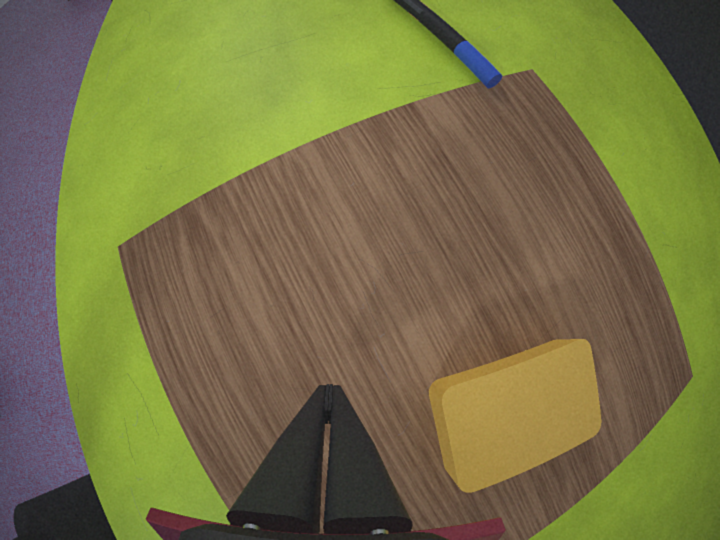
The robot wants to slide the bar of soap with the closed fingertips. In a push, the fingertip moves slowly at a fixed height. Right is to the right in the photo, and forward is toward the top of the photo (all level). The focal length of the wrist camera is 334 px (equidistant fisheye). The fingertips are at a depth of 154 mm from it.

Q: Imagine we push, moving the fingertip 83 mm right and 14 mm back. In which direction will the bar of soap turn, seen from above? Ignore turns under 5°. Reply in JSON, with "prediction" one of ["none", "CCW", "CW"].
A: {"prediction": "none"}

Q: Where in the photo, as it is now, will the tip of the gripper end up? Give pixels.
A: (491, 411)

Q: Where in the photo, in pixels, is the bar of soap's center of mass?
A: (520, 411)

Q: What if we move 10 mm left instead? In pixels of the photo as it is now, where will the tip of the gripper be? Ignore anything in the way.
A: (309, 390)

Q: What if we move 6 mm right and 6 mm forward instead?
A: (342, 378)

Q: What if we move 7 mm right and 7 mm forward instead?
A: (343, 376)

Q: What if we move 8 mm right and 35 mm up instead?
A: (345, 405)
